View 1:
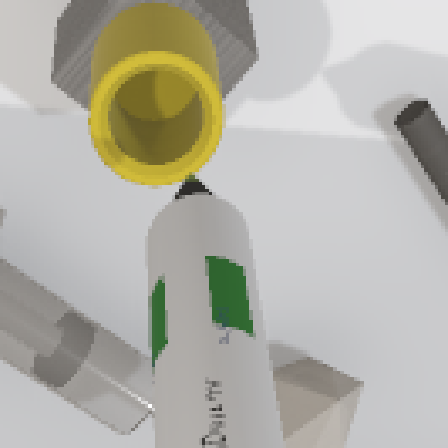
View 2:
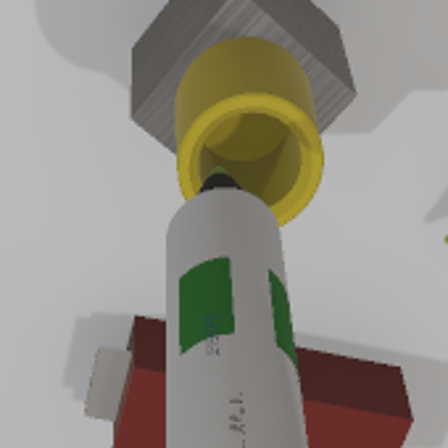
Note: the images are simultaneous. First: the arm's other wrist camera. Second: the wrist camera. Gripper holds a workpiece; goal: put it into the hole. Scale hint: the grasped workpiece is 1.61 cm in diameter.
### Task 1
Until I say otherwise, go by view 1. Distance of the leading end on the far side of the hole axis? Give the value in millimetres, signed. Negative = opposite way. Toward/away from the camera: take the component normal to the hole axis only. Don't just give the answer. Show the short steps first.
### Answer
View 1: leading end at [191, 178], hole at [156, 122]
View 2: leading end at [218, 171], hole at [250, 168]
Let g be the gap along the axis, d the offset away from view 1's camera, and s the offset to the right in view 1
s ≈ 5.4 mm
In view 1 it looks 9.0 mm out along the axis: 0.39 g + 0.92 d - 0.03 s = 9.0
In view 2 it looks -0.4 mm out along the axis: 0.43 g - 0.9 d - 0.09 s = -0.4
Solving: g = 11.2 mm, d = 5.2 mm
Answer: 5.2

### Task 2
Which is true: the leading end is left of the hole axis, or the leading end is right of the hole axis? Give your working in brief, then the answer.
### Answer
Leading end at [191, 178], hole at [156, 122]
Gap along the axis ≈ 11.2 mm
Pushed straight in, it lands at [188, 149]
Its miss has a component of 30.9 px right
Scale that way ≈ 5.75 px/mm
Offset = 30.9 / 5.75 = 5.4 mm
Answer: Right
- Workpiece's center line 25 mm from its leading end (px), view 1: [198, 252]
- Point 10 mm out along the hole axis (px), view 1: [157, 147]
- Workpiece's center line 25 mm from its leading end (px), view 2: [223, 253]
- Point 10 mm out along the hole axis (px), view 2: [254, 197]
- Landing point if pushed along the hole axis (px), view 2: [215, 138]

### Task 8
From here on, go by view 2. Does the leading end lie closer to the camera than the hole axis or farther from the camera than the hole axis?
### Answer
Closer
